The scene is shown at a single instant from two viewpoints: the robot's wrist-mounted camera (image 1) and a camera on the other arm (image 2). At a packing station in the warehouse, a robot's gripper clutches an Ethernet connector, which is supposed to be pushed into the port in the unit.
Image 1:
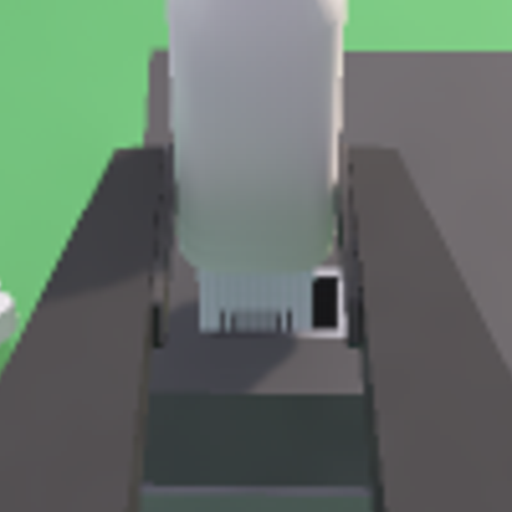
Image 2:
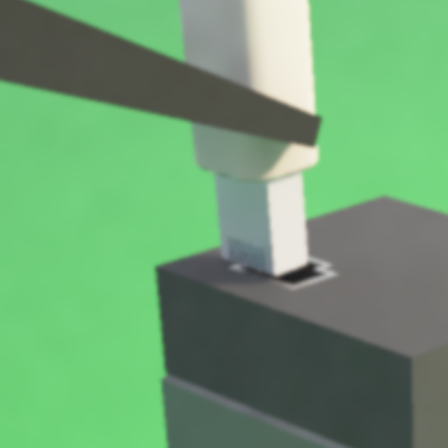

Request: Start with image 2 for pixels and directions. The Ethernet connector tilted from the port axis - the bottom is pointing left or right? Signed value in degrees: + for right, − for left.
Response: +1
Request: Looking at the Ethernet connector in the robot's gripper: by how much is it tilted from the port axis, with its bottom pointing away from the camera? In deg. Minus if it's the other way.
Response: +1
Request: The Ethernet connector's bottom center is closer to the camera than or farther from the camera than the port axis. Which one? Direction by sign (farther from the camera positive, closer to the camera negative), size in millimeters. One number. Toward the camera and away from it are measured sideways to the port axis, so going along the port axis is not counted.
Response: +1.0
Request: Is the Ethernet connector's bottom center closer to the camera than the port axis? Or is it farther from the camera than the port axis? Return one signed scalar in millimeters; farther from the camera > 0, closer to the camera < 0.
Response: +1.0
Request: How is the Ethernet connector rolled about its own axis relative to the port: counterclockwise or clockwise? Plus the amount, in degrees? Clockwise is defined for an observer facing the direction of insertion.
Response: Counterclockwise, 1 degree
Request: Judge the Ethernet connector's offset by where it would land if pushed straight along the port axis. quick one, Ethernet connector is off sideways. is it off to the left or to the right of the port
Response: to the left
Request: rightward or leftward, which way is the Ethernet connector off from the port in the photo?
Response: leftward
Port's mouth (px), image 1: (280, 303)
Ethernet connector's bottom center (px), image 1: (255, 306)
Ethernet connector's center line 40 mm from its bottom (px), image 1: (255, 45)
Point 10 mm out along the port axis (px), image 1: (280, 243)
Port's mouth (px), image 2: (283, 270)
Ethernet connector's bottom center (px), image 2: (264, 261)
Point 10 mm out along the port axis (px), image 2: (279, 206)
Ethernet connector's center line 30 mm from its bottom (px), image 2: (248, 61)
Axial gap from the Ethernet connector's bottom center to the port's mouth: 1.2 mm
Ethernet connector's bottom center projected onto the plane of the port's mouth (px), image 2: (265, 269)
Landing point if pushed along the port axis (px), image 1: (256, 313)
